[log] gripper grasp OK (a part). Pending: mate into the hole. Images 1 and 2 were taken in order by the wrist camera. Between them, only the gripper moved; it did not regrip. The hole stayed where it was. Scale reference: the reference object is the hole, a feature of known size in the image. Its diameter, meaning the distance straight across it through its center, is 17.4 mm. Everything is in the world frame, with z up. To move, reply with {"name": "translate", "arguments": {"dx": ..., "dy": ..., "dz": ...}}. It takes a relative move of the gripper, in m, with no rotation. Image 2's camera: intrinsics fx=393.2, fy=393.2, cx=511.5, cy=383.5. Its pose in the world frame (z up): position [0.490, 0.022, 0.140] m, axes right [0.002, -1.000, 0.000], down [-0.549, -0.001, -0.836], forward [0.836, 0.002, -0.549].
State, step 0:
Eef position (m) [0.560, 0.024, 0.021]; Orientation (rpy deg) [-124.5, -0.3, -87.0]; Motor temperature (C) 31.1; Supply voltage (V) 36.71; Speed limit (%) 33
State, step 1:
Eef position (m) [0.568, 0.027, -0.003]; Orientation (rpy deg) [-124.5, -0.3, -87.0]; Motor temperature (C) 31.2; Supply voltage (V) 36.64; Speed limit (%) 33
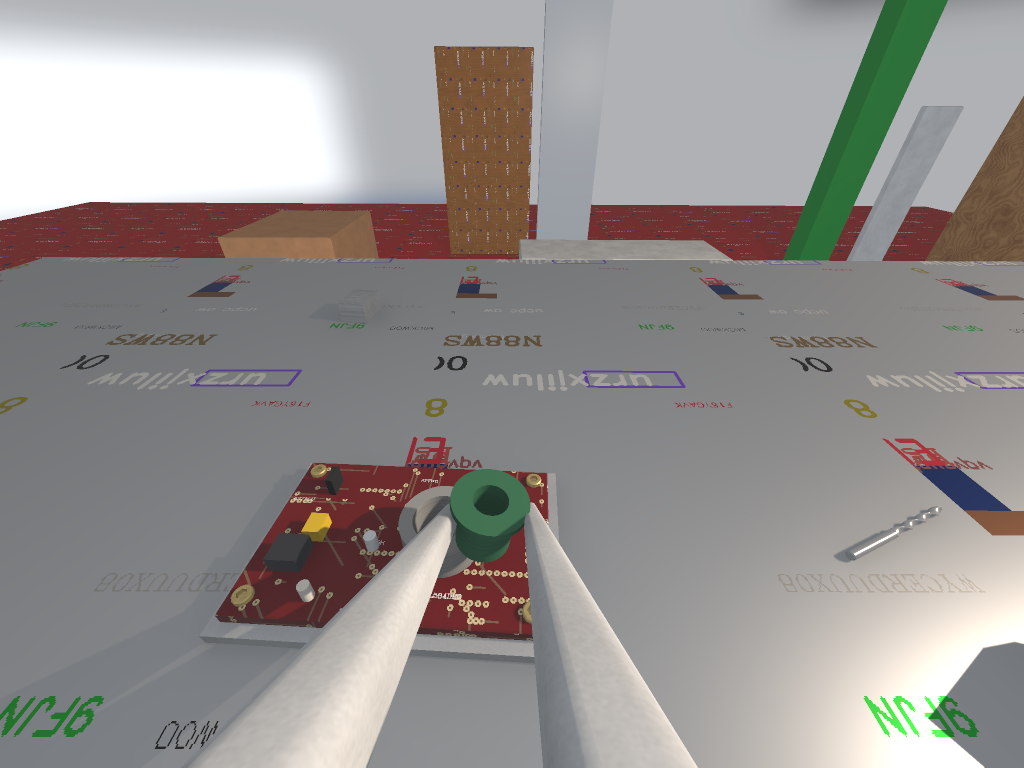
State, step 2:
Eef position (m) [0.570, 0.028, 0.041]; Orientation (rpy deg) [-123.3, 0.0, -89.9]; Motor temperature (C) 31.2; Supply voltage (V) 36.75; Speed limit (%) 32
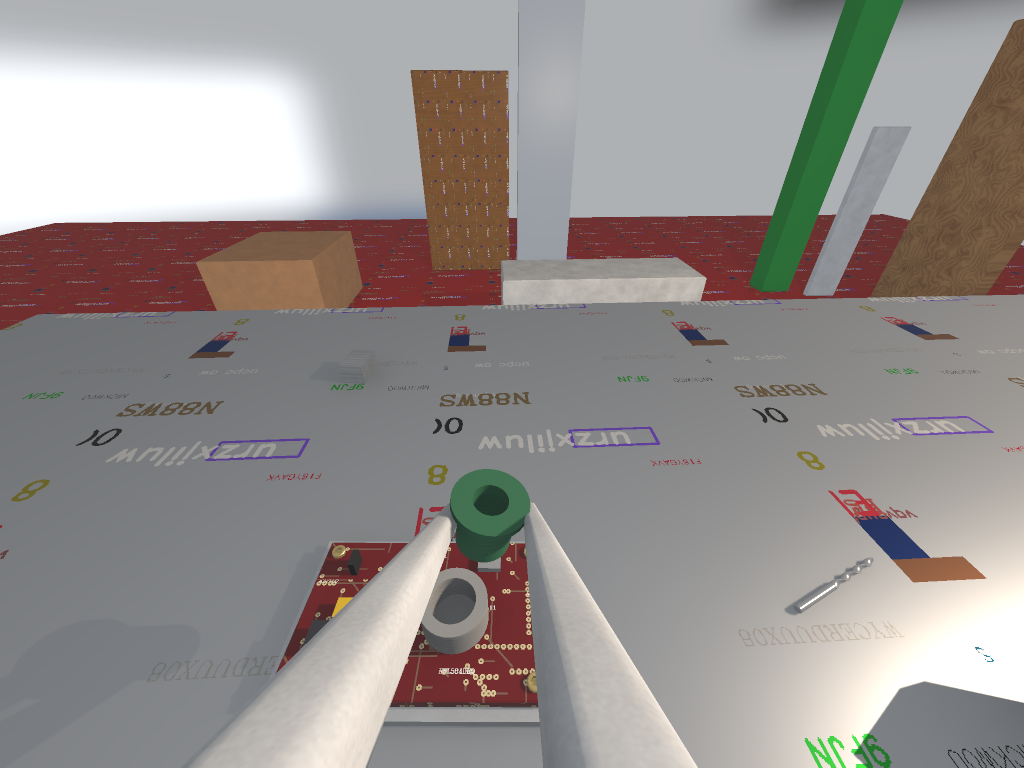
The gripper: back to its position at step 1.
{"name": "translate", "arguments": {"dx": -0.002, "dy": -0.001, "dz": -0.044}}
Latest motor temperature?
31.2 C
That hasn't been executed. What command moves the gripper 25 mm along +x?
{"name": "translate", "arguments": {"dx": 0.025, "dy": 0.000, "dz": 0.000}}
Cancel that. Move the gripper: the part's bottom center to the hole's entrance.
{"name": "translate", "arguments": {"dx": 0.005, "dy": 0.013, "dz": -0.045}}
